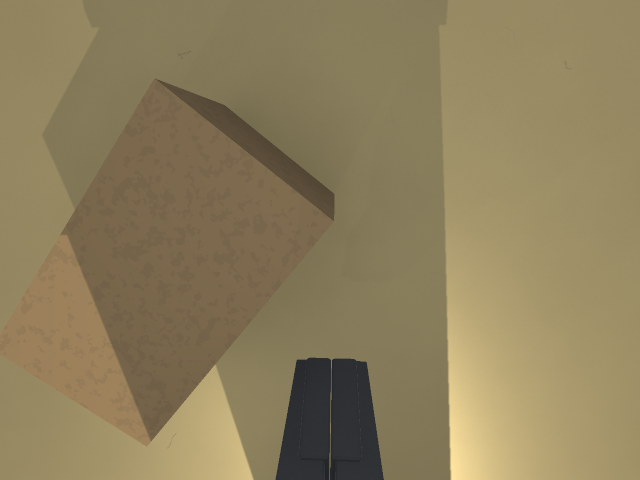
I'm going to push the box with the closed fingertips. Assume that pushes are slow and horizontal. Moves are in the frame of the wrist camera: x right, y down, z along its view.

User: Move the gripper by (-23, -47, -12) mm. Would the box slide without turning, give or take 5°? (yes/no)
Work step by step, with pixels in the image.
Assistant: The push goes from (331, 373) to (251, 226).
In the image, it goes mostly up.
The center of mass is at (189, 259). Projected to the push's height, it's at (181, 265).
The push's line passes right of the center of mass.
Pushing up, right of the center of mass, turns it counterclockwise.
Answer: no
